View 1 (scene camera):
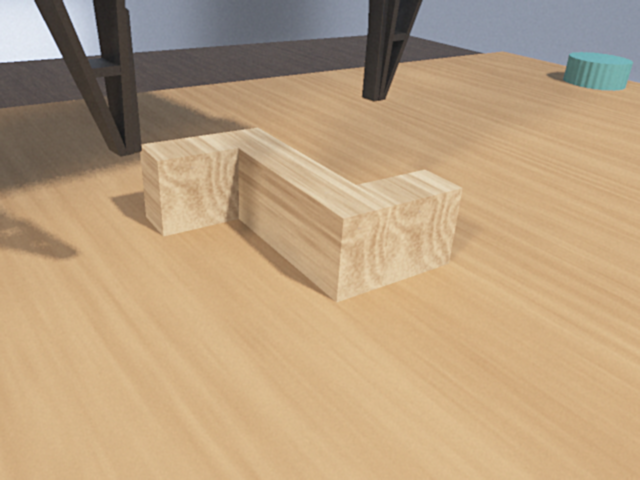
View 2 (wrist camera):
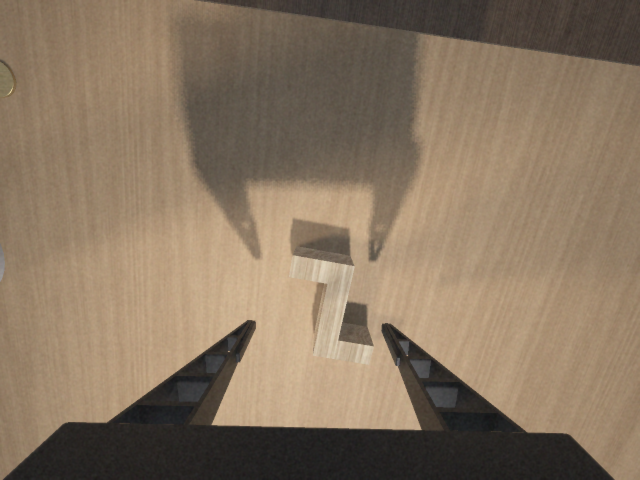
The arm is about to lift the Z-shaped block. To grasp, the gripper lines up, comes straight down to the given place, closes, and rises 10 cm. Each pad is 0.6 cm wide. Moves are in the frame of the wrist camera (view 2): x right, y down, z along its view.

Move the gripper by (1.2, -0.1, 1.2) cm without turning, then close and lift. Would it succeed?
No

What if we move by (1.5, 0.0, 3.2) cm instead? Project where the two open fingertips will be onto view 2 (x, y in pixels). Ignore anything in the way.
(284, 310) and (389, 312)

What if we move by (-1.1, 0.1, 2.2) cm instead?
(249, 316) and (360, 318)
